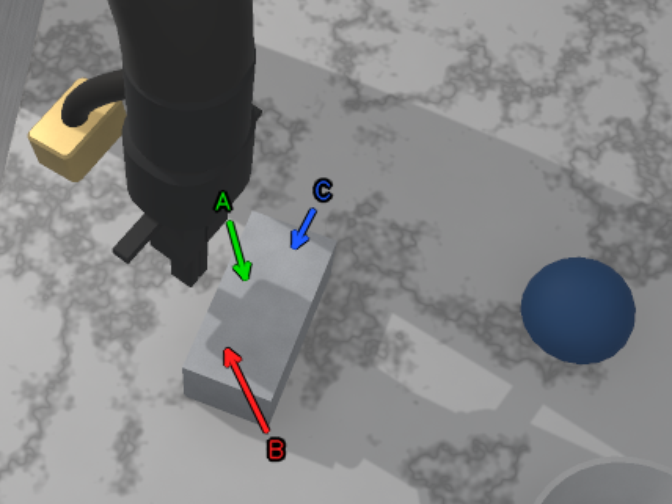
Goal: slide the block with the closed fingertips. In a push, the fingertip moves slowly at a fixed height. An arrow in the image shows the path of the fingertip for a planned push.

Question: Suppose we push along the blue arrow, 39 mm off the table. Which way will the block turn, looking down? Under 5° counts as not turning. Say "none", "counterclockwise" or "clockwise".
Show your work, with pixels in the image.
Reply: The push goes from [312, 210] to [294, 246].
In the image, it goes mostly down.
The center of mass is at [260, 318]. Projected to the push's height, it's at [260, 308].
The push's line passes through the center of mass.
Pushing down, through the center of mass, slides it with almost no turn.
Answer: none
